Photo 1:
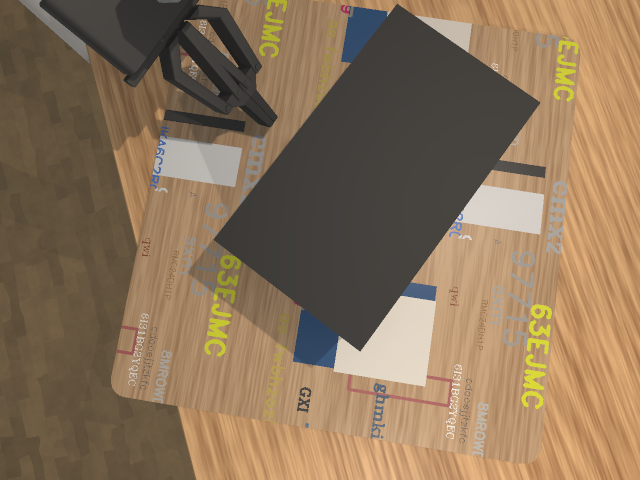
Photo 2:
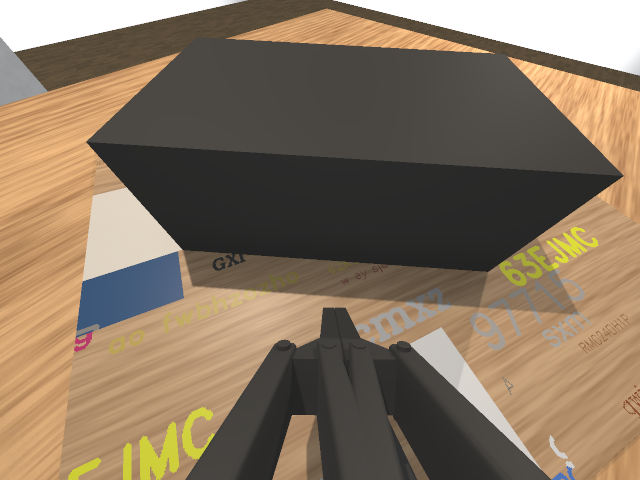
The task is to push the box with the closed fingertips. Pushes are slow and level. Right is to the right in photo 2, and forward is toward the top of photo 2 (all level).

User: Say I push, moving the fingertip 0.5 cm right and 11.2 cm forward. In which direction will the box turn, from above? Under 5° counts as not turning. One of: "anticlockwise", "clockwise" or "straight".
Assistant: straight

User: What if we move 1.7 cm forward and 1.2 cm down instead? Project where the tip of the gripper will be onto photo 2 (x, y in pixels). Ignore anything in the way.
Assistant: (331, 300)

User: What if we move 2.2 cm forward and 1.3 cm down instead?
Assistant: (331, 294)

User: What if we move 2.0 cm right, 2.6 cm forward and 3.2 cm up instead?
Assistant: (380, 251)
